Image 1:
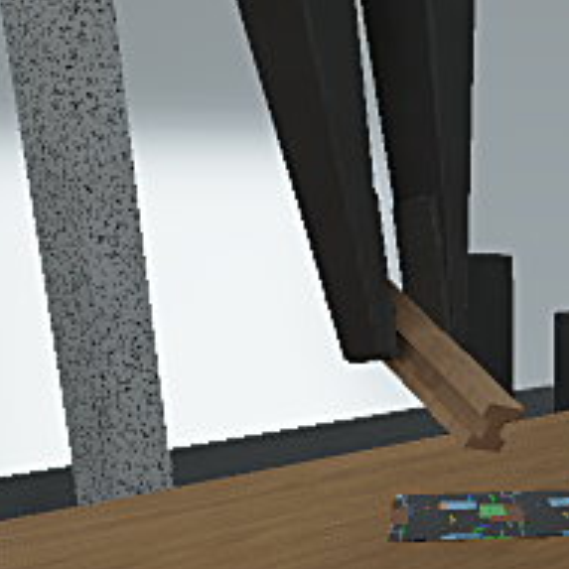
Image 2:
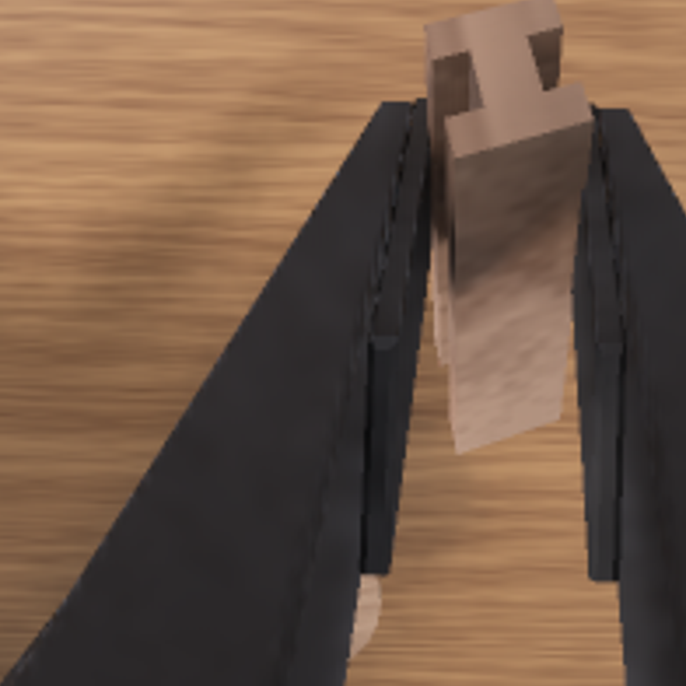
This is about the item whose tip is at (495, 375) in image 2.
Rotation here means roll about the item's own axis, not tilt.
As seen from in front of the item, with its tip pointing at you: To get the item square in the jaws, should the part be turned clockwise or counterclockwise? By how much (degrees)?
counterclockwise, 17 degrees
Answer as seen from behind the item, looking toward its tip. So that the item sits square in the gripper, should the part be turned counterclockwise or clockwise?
clockwise
